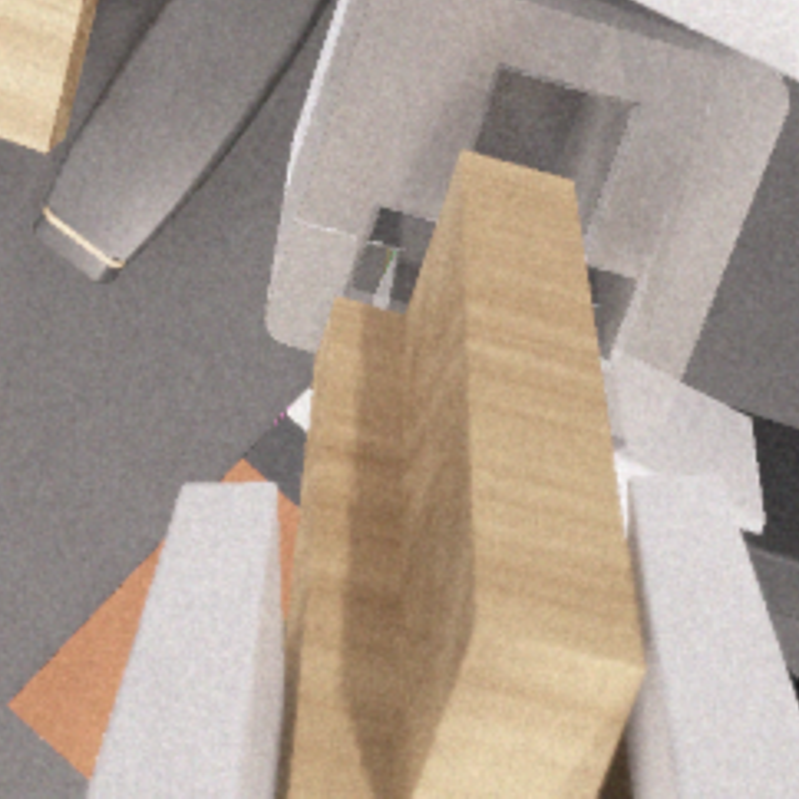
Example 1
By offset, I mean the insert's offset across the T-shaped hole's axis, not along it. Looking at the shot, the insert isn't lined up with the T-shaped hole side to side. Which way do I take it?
Right
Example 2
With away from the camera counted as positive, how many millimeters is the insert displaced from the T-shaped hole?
0.9 mm
